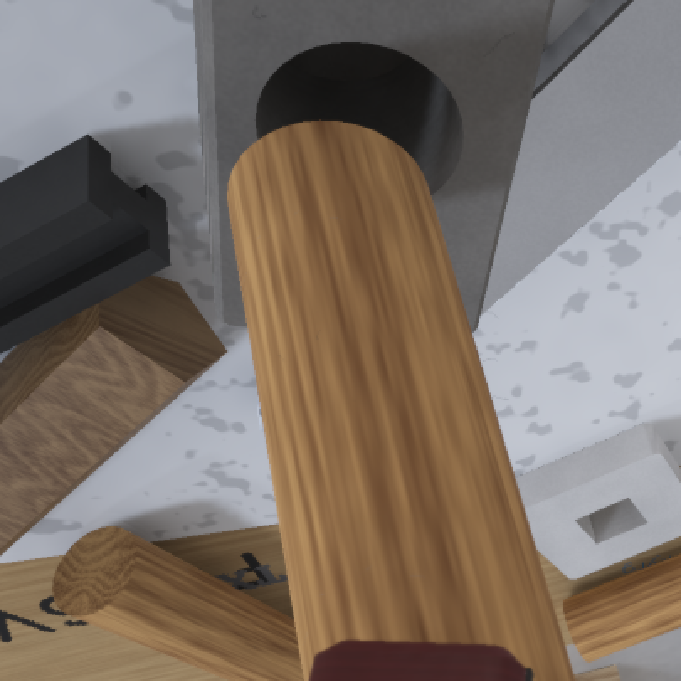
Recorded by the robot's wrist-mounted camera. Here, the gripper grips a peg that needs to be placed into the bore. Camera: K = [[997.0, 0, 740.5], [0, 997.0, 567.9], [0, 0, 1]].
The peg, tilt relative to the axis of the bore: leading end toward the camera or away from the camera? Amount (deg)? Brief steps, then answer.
If it were straight, the peg would be seen about 40° from end-on
It's seen about 39° from end-on
Its back end leans 40 - 39 = 1° toward the camera, so its leading end points away from the camera
So: 1 deg away
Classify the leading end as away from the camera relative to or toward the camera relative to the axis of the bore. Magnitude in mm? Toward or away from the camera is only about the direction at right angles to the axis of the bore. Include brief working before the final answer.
Leading end at x=333, y=205, bore at x=363, y=134
Gap along the axis ≈ 12.4 mm
Pushed straight in, it lands at x=323, y=145
Its miss has a component of 9.4 px away from the camera
Scale that way ≈ 6.21 px/mm
Offset = 9.4 / 6.21 = 1.5 mm
So: 1.5 mm away
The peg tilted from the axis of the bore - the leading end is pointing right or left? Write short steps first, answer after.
Leading end at x=333, y=205
50 mm back along its center line: x=400, y=498
If it were straight, that would be at x=383, y=506
The difference has a component of 18.2 px right
At about 9.25 px/mm, that's 18.2 / 9.25 = 2.0 mm
Its back end leans asin(2.0 / 50) = 2° that way, so its leading end points left
So: left
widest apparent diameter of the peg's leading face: 204 px
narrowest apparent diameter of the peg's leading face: 157 px
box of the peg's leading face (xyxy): [227, 120, 430, 278]
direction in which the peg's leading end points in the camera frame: [-0.34, -0.83, 0.45]
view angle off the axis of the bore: 37 deg
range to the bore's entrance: 16.4 cm
